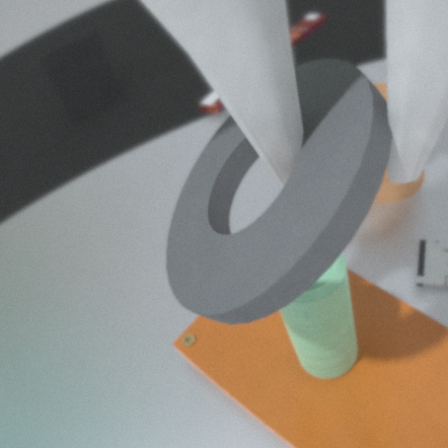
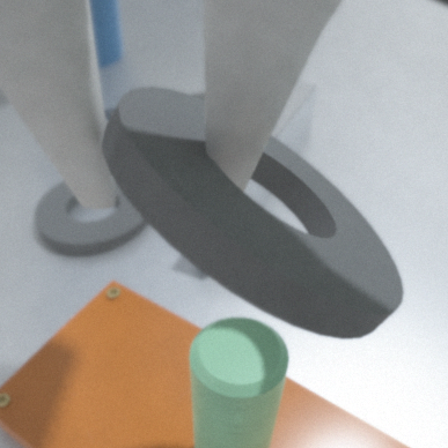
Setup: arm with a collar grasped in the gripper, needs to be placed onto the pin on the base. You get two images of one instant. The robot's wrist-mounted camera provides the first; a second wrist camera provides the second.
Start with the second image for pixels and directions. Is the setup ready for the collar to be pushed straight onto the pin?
No. Tilt the collar's tail end 31° to the left and 14° toward the viewer, pivoting on its bottom. Shift the collar 5.6 mm toward the viewer. Then slide it straight on.
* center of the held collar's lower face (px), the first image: (271, 188)
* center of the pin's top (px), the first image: (305, 264)
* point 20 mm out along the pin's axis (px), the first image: (291, 210)
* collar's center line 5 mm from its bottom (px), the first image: (253, 176)
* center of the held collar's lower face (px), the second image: (254, 209)
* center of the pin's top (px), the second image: (240, 349)
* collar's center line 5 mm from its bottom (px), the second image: (271, 187)
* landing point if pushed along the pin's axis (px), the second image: (244, 328)
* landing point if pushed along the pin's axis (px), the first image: (298, 281)
